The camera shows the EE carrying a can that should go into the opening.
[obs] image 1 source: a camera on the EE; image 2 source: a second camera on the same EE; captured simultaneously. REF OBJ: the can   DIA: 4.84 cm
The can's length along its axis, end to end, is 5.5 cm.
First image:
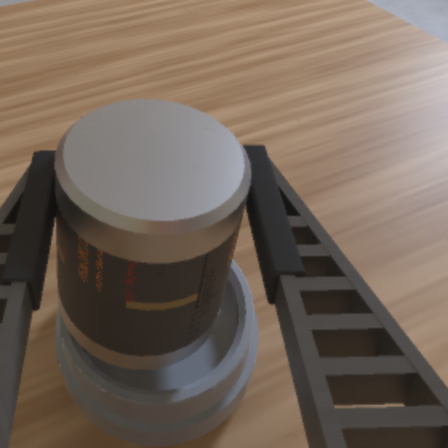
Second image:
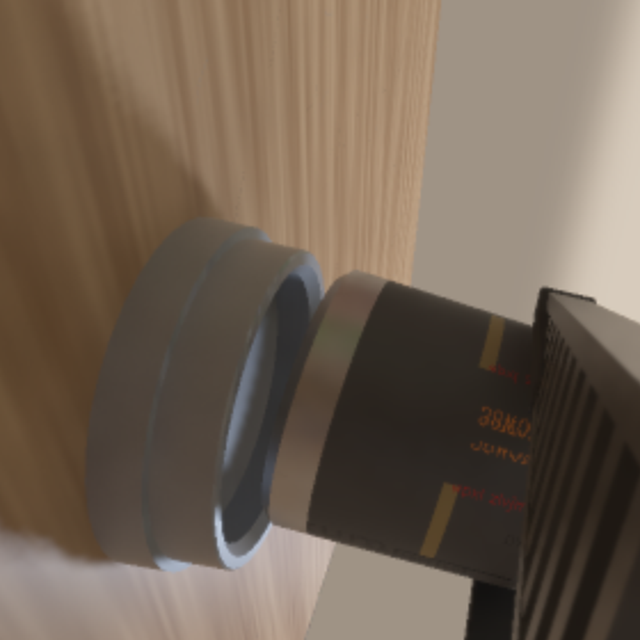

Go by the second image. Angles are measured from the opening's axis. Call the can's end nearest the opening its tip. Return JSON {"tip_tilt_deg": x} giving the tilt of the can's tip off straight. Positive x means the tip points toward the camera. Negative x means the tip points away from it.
{"tip_tilt_deg": 3}
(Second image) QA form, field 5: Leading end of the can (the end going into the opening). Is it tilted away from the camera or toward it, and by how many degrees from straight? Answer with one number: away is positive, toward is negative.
-3°
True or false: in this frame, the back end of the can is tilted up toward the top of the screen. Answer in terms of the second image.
False
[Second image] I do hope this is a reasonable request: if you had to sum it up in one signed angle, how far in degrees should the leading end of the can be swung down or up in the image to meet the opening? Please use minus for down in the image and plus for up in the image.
-5°
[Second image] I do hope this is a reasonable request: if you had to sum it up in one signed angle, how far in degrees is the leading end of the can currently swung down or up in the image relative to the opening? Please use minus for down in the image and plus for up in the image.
+5°
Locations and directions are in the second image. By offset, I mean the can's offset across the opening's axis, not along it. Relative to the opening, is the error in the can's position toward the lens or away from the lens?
Toward the lens
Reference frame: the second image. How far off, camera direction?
2.7 mm too close to the camera.
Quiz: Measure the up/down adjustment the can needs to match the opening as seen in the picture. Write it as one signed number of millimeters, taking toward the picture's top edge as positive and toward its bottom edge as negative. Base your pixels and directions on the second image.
-4.0 mm
